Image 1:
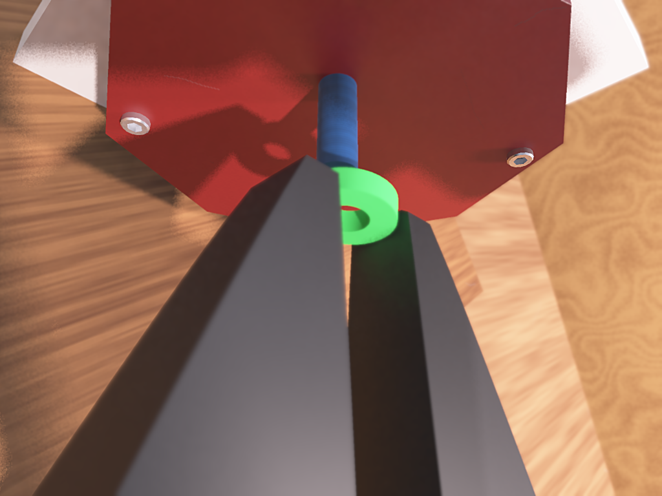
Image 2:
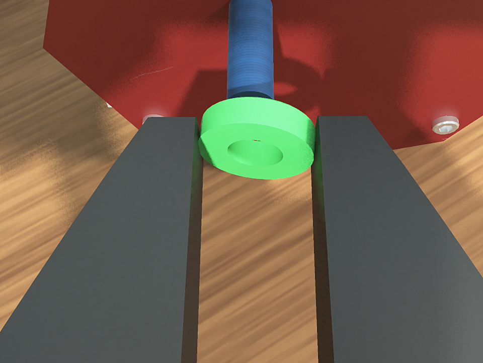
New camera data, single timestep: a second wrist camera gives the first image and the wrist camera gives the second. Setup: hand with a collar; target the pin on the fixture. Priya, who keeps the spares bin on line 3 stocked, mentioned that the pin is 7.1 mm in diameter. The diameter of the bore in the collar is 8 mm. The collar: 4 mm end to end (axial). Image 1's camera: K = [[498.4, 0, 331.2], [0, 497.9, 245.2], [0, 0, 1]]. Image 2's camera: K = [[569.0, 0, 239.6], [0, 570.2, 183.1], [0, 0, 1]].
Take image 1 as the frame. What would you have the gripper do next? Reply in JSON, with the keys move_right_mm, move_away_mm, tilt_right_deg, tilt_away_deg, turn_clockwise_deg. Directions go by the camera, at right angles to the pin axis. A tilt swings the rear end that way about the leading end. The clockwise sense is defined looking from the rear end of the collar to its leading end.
{"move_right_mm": -1.8, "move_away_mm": 0.0, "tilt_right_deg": 4, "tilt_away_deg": 5, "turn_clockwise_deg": 0}
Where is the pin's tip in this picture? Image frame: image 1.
(336,173)
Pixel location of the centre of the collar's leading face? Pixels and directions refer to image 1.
(347,197)
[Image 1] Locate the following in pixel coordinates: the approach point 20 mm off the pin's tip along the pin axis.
(336,284)
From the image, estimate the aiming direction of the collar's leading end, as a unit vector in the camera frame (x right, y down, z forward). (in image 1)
[0.09, -0.87, 0.49]
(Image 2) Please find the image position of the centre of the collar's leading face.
(258,127)
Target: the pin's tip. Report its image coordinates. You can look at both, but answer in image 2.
(250,104)
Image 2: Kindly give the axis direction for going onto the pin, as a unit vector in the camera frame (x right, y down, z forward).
[0.01, -0.91, 0.41]
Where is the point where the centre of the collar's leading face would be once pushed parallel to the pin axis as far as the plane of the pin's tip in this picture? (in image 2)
(258,99)
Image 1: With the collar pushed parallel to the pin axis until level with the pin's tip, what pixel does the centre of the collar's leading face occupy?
(347,173)
